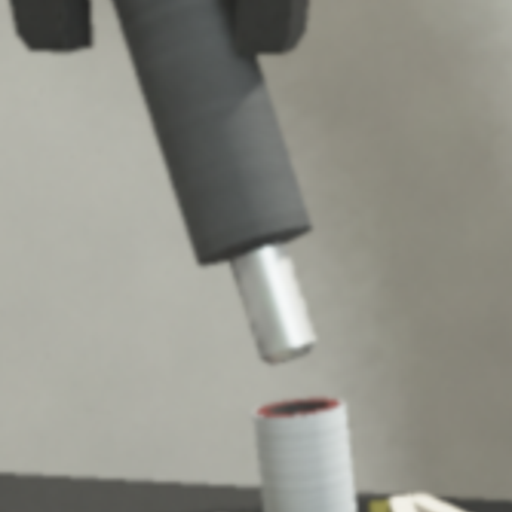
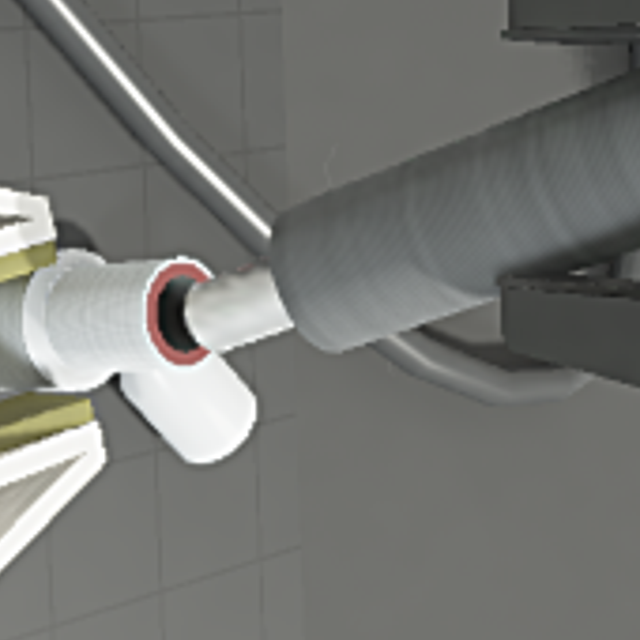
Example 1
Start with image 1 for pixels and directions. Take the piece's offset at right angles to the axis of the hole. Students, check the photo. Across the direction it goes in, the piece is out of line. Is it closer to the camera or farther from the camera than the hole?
Closer
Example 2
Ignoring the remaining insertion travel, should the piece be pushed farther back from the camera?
Yes.
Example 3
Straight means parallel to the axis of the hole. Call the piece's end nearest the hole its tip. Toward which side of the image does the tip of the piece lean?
Right
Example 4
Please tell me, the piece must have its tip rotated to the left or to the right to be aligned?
To the left.
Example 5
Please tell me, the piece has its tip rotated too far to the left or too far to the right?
Too far to the right.
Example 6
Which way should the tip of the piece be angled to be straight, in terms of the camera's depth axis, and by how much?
Away from the camera, 13°
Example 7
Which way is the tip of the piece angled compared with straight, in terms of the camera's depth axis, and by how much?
Toward the camera, 13°
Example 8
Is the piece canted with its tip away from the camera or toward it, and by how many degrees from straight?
Tip toward the camera, 13°
